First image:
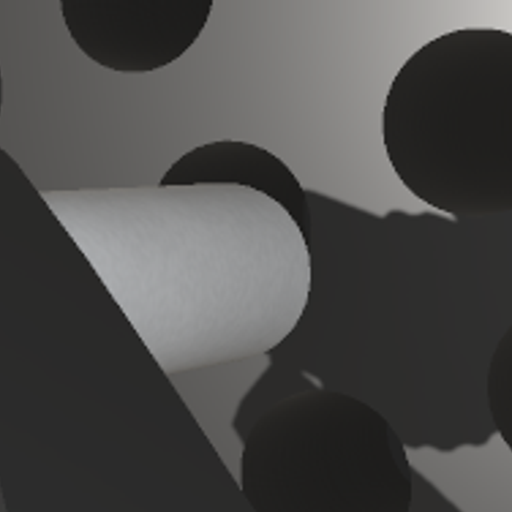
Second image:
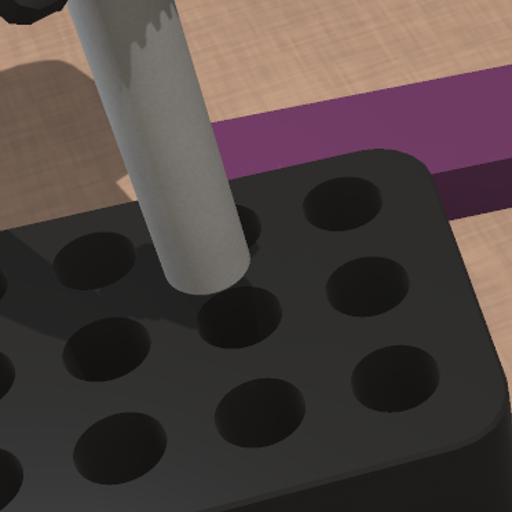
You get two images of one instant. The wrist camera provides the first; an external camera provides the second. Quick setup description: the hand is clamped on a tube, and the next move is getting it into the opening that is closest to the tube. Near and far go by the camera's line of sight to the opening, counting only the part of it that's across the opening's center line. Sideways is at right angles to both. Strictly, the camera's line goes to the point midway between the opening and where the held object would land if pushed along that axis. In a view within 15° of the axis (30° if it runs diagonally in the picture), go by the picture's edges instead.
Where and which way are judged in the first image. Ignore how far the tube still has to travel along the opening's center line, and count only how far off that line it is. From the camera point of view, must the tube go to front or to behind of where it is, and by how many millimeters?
To behind, 4 mm
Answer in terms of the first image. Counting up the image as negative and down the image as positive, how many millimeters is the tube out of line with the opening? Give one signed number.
+4 mm
